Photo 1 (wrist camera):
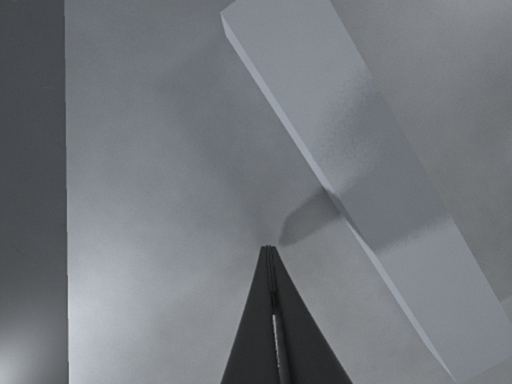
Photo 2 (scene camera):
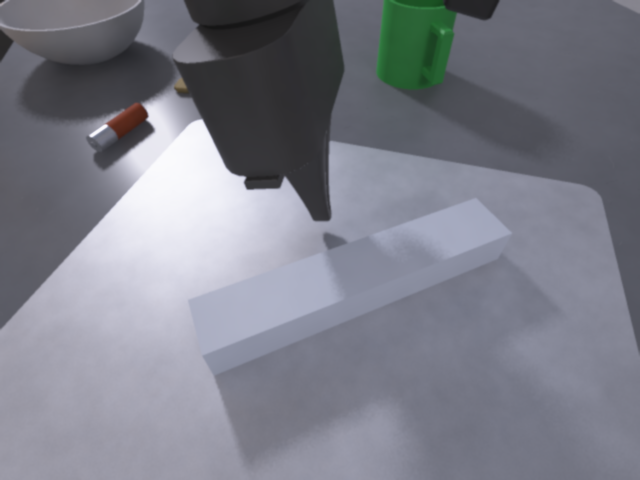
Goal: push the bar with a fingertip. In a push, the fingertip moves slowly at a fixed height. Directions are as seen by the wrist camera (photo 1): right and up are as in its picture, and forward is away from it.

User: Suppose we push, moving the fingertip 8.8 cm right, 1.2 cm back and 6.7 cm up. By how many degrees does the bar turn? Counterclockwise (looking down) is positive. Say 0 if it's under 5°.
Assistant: -33
